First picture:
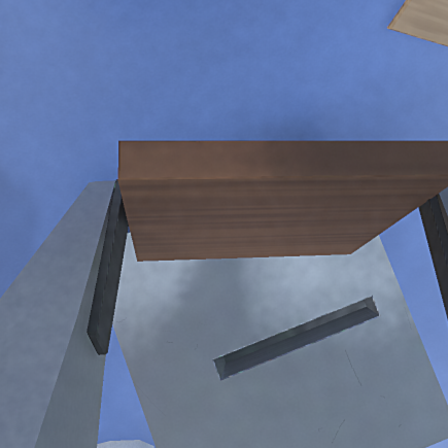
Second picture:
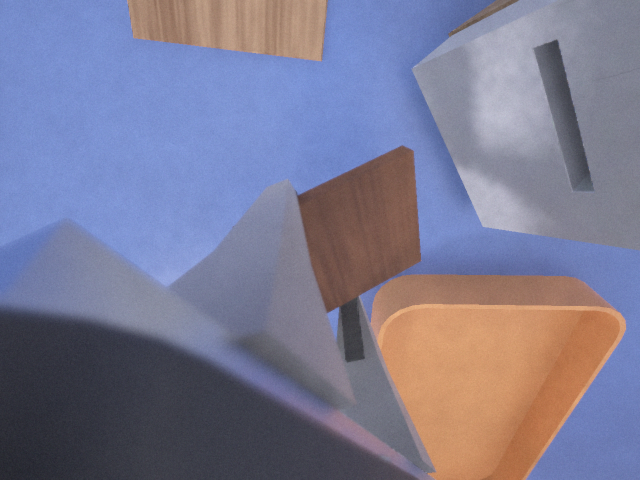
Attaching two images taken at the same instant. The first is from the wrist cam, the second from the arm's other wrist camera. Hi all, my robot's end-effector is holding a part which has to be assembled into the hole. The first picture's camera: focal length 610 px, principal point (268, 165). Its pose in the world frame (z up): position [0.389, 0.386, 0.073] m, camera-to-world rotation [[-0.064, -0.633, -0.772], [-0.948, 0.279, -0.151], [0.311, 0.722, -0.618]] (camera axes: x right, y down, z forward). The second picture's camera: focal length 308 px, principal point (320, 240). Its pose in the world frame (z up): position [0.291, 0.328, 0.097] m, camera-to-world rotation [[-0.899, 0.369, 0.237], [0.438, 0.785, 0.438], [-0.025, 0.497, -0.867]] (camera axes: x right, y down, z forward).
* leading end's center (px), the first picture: (246, 245)
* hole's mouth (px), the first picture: (296, 337)
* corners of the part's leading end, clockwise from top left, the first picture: (137, 236), (347, 231), (350, 254), (137, 261)
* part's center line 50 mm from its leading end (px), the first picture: (295, 162)
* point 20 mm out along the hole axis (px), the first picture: (301, 352)
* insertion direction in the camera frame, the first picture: [-0.01, 0.12, 0.99]
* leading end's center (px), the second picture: (413, 209)
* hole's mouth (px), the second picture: (565, 126)
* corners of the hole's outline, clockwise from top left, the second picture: (532, 48), (556, 39), (593, 192), (572, 191)
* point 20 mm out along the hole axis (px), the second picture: (521, 173)
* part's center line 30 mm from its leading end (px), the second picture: (330, 253)
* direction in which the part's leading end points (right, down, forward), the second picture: [0.88, -0.45, 0.16]
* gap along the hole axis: 35 mm
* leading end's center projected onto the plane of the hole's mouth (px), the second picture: (480, 144)
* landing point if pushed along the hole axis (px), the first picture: (250, 243)

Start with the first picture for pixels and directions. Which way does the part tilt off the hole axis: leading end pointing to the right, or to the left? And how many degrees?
left, 9 deg

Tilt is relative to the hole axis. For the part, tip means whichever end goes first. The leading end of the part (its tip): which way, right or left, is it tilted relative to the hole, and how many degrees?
Left, 9°

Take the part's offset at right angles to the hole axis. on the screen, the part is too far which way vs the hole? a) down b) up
b

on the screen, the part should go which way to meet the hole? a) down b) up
a

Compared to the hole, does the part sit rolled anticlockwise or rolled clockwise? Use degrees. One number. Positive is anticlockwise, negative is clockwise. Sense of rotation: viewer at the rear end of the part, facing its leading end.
-19

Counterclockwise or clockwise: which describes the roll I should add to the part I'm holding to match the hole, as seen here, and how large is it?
Counterclockwise, 19°.

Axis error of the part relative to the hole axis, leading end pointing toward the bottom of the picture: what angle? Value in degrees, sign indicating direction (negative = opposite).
13

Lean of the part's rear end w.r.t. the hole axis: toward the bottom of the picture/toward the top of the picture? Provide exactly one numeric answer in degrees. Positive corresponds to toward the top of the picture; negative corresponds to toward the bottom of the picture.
13

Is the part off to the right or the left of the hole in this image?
The left

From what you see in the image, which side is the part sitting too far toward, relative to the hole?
The left

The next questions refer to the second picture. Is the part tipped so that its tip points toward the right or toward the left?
Its tip points toward the right.
